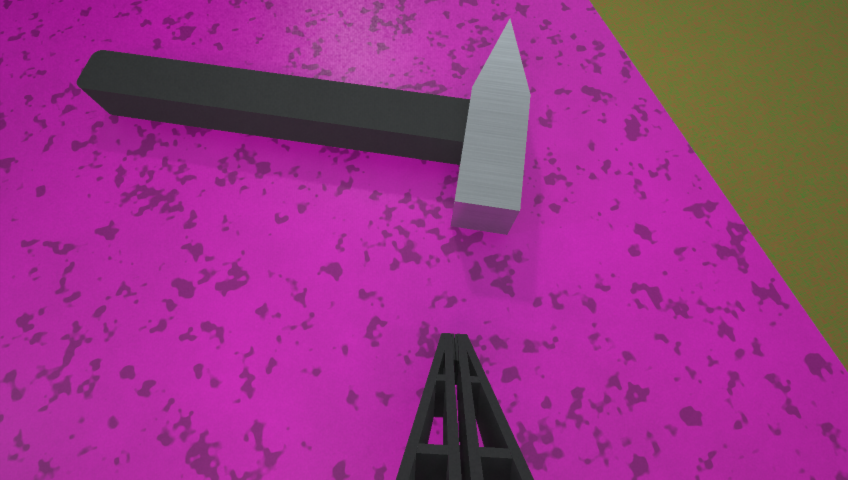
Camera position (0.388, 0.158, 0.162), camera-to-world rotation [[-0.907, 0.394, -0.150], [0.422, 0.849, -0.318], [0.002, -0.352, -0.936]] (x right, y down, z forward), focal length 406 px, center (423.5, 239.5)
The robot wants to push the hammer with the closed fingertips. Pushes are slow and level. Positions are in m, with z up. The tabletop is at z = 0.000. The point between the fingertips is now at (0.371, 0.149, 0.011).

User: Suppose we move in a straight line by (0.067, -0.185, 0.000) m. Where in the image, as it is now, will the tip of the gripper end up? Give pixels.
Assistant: (157, 46)

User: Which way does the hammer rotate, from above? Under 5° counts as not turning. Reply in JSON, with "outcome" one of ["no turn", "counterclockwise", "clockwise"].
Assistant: {"outcome": "clockwise"}

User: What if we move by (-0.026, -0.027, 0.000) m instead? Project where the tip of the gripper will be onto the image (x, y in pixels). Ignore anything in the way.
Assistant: (482, 250)
